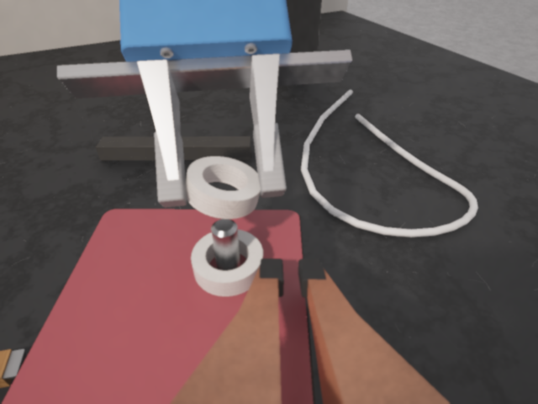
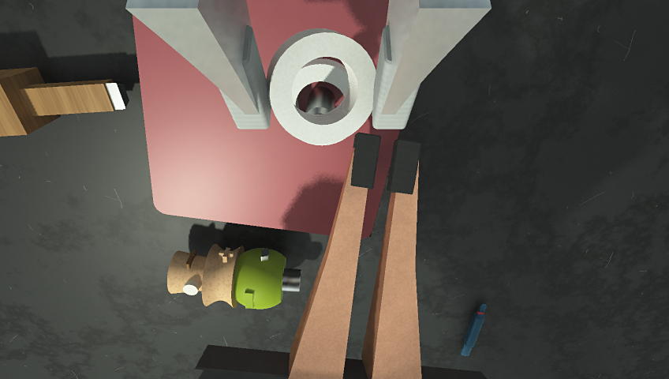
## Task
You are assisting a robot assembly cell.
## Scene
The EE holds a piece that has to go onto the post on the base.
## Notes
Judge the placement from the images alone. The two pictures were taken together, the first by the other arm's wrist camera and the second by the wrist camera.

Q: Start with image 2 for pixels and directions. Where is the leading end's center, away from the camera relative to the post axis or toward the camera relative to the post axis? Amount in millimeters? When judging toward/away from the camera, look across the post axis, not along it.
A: toward, 14.4 mm

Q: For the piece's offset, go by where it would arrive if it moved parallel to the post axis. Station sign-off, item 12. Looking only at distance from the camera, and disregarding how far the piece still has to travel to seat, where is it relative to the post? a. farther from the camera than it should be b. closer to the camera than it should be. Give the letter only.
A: b

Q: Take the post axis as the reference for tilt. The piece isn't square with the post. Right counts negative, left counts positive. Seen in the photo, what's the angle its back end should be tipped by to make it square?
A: 14.4°

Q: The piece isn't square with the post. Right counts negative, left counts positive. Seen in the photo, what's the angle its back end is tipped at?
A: -14.4°

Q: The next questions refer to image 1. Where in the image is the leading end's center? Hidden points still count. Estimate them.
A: (221, 195)

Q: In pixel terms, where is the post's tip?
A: (223, 224)

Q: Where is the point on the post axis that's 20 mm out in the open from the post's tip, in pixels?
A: (219, 186)

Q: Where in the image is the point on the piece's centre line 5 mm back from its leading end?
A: (223, 185)

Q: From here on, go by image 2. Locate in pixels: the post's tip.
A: (319, 124)

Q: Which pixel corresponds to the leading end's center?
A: (318, 84)

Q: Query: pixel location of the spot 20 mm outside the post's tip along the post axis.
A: (316, 149)

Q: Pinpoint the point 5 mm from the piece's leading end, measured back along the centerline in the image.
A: (321, 88)

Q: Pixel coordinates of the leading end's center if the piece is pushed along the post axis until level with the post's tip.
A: (318, 80)

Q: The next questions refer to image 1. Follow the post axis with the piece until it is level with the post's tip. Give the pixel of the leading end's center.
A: (222, 202)

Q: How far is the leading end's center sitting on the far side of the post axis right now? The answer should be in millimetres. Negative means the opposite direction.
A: 14.5

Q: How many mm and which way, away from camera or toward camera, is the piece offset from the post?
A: 14.5 mm away from the camera.
